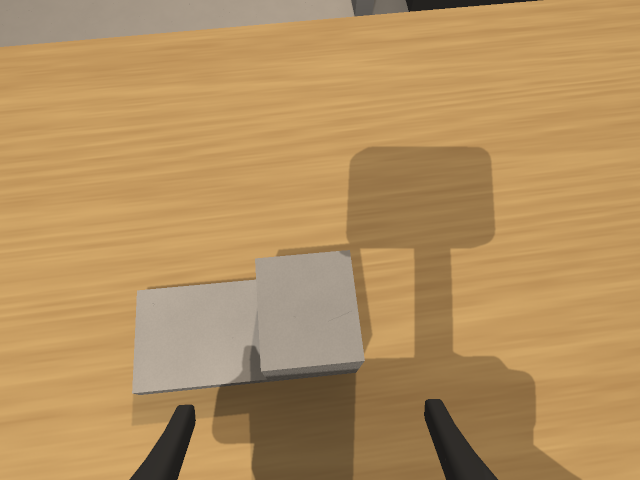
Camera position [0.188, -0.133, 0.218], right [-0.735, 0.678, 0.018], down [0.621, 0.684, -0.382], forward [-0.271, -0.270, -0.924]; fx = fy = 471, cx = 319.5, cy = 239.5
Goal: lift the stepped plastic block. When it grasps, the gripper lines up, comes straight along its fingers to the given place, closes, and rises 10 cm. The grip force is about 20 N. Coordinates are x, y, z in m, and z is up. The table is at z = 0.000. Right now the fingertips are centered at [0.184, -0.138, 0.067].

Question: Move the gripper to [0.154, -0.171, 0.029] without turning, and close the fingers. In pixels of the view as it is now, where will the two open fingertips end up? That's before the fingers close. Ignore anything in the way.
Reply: [226, 302] and [393, 299]

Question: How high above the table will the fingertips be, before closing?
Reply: 0.029 m

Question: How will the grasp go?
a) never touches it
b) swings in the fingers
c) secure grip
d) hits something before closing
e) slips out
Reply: c

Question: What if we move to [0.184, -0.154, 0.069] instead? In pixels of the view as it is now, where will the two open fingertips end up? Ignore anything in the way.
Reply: [162, 372] and [387, 368]

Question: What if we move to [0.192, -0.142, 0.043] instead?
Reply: [183, 425] and [384, 420]

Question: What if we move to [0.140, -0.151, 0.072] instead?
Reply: [277, 281] and [488, 277]

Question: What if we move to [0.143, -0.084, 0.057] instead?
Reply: [412, 454] and [629, 449]
